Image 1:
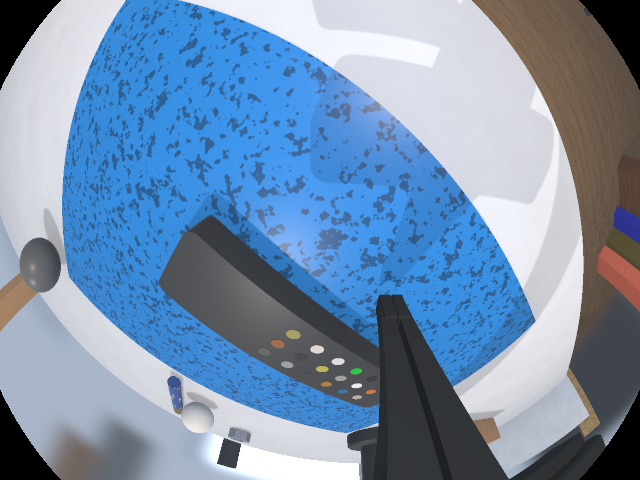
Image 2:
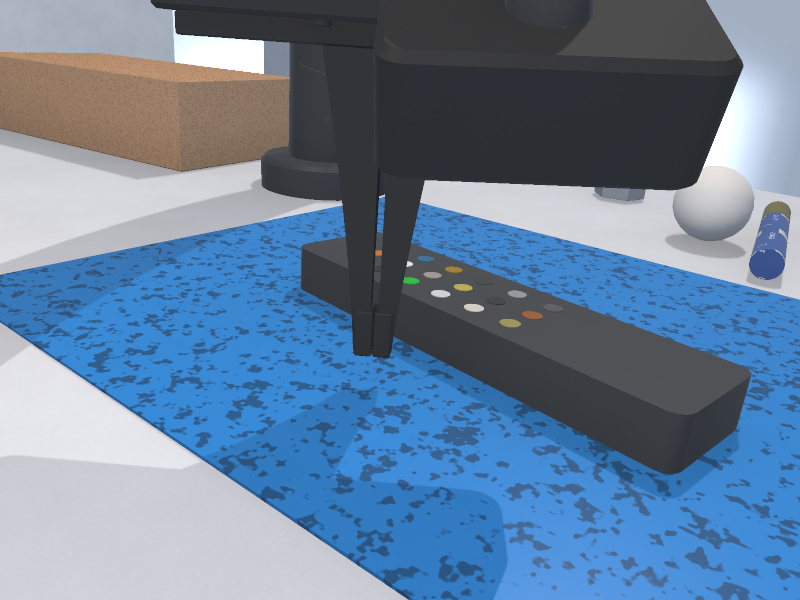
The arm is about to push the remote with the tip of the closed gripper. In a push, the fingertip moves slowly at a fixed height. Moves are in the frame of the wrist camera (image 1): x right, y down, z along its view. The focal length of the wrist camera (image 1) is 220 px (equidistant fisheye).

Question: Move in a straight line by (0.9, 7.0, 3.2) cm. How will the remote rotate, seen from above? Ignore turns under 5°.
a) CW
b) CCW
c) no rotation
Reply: a

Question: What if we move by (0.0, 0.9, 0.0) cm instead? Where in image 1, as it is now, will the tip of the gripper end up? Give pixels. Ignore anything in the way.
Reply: (387, 320)

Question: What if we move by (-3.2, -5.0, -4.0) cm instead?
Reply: (318, 157)

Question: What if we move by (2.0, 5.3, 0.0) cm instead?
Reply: (412, 387)

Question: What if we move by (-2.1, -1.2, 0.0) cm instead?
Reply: (343, 277)
